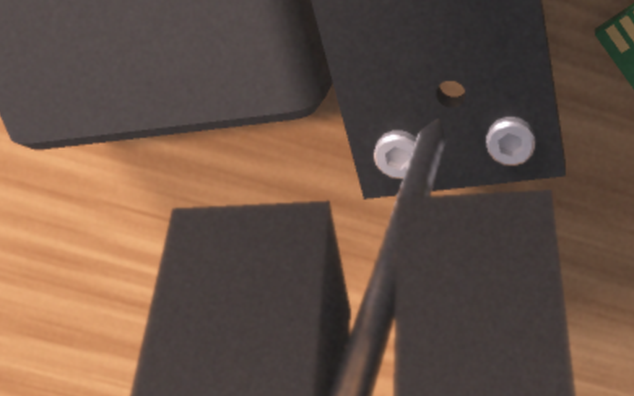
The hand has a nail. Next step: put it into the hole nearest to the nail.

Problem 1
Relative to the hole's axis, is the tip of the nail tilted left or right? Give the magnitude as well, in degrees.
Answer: 1° right

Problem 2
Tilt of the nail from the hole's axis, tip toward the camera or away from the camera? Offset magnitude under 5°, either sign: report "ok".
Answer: ok

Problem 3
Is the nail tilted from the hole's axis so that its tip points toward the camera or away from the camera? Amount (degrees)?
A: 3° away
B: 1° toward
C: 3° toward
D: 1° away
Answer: C
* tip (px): (437,120)
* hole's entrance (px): (450,94)
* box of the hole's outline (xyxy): [436, 80, 465, 108]
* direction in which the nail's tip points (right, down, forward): [0.06, -0.58, 0.82]

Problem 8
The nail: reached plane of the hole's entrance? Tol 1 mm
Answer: no
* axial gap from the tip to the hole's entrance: 7 mm
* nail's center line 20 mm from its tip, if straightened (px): (414,213)
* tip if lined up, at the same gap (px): (444,121)
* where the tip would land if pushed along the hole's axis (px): (444,93)
